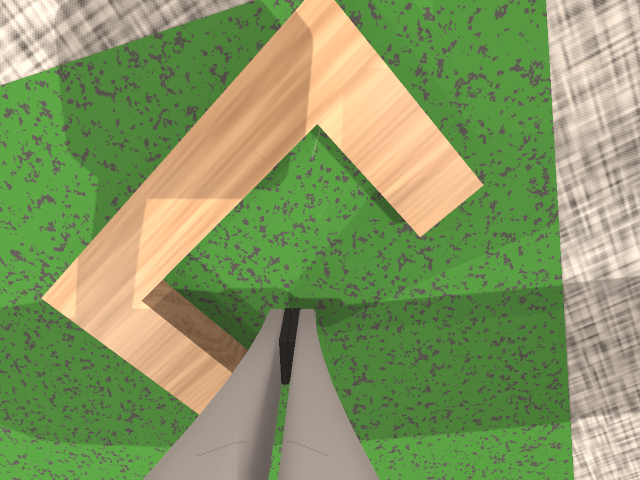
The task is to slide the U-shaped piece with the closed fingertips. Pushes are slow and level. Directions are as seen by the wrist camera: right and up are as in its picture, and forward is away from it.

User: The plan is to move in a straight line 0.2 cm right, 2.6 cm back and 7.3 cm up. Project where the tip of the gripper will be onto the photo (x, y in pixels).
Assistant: (292, 60)

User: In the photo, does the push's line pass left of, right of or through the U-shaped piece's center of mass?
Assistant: Right of it

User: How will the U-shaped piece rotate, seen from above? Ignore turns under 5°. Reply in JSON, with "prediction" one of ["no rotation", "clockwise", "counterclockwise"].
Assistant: {"prediction": "counterclockwise"}
